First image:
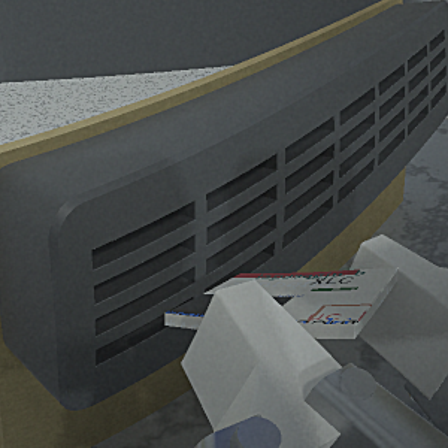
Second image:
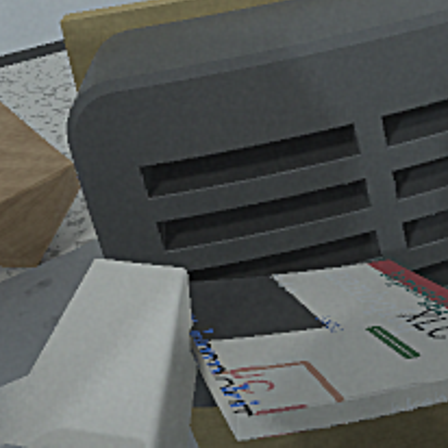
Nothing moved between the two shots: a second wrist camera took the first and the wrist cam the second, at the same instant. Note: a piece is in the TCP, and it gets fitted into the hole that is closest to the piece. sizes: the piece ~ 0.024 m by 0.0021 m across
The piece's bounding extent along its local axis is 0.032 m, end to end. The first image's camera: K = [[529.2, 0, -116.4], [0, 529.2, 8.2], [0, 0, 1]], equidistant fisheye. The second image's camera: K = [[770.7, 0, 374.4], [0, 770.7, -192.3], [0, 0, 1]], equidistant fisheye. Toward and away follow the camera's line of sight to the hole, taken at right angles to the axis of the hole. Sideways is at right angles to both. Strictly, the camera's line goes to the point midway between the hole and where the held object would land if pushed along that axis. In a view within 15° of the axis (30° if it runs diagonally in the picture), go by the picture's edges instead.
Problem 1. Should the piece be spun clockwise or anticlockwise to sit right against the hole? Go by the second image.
anticlockwise

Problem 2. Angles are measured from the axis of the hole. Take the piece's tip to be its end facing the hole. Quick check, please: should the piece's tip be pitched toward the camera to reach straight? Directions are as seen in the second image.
Yes

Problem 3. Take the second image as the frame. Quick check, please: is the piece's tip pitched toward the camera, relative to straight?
No

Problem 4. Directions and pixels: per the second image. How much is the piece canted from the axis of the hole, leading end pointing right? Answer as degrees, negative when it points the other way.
-12

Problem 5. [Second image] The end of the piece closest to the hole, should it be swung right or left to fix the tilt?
It should be swung right.
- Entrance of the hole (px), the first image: [149, 269]
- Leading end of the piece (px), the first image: [205, 297]
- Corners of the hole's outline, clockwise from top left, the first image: [94, 286], [195, 234], [195, 252], [95, 304]
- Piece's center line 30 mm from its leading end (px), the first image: [368, 299]
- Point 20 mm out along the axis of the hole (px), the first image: [223, 306]
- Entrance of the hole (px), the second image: [264, 218]
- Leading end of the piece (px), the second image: [281, 283]
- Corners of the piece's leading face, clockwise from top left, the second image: [164, 282], [388, 259], [389, 277], [166, 301]
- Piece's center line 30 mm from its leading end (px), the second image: [403, 387]
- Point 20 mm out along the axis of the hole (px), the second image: [286, 304]
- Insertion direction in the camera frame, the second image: [-0.23, 0.06, 0.97]
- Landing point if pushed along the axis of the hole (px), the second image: [265, 218]
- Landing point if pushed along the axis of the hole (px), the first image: [149, 269]
